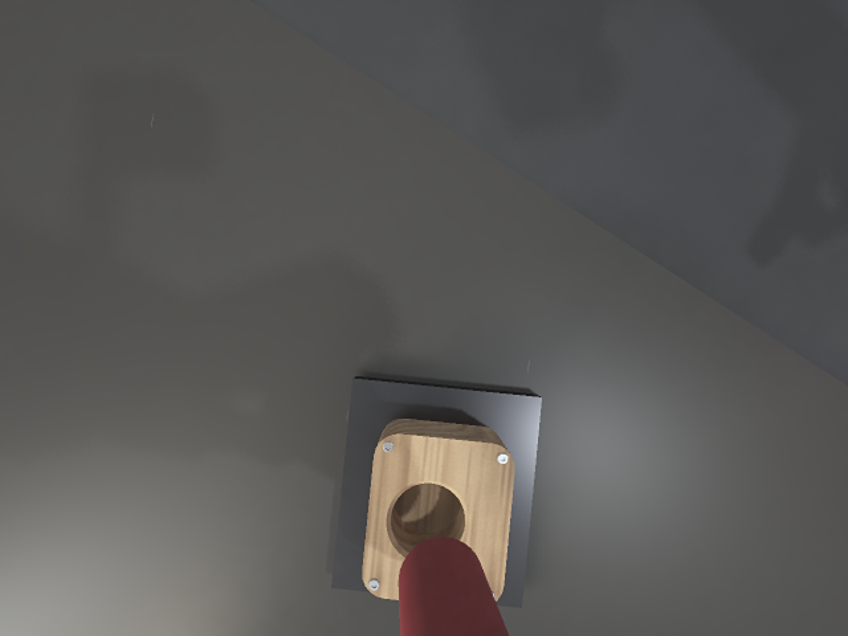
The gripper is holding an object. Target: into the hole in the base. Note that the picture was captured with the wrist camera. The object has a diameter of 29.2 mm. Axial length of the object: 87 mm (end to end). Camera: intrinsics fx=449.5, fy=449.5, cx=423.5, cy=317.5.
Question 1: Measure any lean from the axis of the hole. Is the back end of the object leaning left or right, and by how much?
Right, 5°

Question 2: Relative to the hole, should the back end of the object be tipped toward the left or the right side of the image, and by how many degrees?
Toward the left side, 5 degrees

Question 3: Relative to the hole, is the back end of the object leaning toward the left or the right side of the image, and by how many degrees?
Toward the right side, 5 degrees

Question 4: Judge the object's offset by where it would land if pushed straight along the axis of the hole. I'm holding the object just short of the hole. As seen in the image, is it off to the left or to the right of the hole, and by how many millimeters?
To the right, 4.0 mm

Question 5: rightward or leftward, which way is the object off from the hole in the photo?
rightward

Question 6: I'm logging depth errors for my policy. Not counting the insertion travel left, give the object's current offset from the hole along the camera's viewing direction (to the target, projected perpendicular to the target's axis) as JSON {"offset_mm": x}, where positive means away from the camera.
{"offset_mm": 7.4}

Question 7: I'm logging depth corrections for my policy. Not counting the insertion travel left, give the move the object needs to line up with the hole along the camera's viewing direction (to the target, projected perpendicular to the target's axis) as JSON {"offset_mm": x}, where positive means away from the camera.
{"offset_mm": -7.4}
